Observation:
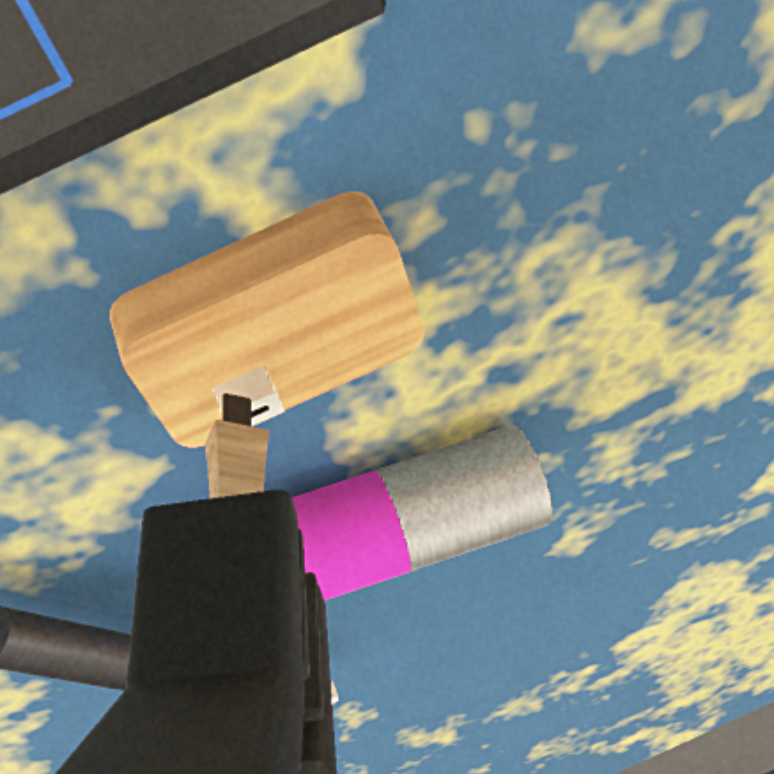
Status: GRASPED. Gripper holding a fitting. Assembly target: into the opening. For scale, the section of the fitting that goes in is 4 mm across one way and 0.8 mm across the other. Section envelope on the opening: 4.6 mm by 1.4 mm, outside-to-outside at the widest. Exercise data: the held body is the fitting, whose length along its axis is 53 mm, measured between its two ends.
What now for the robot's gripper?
Tilt the fitting's rear end 15 degrees right and 4 degrees away from the camera, pivoting on its tip. Roll it 37 degrees counterclockwise, as seen from its rear end. Shift the fitting 1.4 mm right and 5.3 mm away from the camera. Then push it straight in.
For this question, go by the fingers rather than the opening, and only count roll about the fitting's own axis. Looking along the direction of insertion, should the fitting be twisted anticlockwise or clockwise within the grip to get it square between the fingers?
anticlockwise
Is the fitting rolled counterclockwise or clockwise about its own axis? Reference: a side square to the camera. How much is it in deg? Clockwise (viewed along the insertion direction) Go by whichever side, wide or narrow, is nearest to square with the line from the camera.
Clockwise, 17 degrees
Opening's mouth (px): (253, 413)
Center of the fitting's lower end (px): (236, 397)
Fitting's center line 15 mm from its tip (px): (236, 487)
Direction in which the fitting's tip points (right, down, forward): [0.00, -0.75, 0.67]
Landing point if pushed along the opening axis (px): (235, 393)
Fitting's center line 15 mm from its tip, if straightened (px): (268, 484)
